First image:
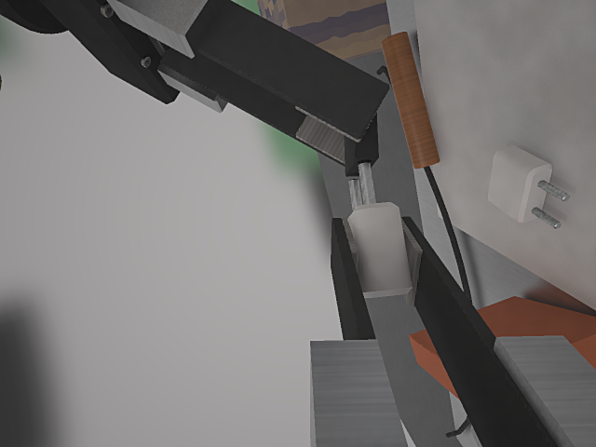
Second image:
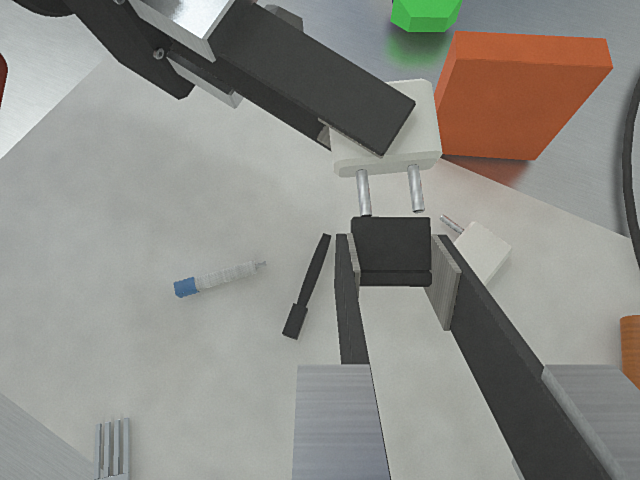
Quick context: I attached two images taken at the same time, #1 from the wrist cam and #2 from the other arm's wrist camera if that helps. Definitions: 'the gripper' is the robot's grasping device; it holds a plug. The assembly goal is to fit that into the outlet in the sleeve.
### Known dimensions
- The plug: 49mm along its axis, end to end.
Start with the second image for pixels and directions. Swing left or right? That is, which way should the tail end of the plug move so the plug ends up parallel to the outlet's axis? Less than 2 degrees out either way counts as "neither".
right
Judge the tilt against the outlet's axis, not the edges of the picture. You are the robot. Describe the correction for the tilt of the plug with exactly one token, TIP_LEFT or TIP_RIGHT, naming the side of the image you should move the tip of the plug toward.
TIP_LEFT
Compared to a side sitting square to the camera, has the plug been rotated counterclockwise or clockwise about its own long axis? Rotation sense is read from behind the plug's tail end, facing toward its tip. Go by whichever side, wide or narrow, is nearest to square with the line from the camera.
counterclockwise
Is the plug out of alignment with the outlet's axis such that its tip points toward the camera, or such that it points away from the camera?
toward
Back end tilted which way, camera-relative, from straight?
Away from the camera.
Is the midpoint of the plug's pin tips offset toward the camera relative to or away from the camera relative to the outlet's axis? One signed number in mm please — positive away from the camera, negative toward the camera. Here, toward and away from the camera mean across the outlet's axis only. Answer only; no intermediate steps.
-0.5
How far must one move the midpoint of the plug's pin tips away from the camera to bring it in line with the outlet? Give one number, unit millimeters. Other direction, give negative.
+0.5
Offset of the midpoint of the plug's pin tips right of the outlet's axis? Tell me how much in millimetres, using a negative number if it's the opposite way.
+1.1
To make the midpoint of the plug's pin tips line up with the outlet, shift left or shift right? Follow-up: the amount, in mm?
1.1 mm left
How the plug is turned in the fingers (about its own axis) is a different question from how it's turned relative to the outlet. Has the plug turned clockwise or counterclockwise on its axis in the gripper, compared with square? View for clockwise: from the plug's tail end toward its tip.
clockwise
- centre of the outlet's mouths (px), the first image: (360, 168)
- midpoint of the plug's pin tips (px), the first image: (358, 172)
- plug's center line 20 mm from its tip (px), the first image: (365, 221)
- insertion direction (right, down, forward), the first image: [-0.02, -0.99, 0.12]
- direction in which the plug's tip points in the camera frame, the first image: [-0.10, -0.97, 0.21]
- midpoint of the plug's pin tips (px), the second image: (392, 214)
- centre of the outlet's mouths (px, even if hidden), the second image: (389, 218)
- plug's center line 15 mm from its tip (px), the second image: (387, 175)
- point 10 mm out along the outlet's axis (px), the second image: (389, 191)
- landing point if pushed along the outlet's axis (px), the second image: (392, 218)
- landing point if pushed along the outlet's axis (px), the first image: (358, 169)
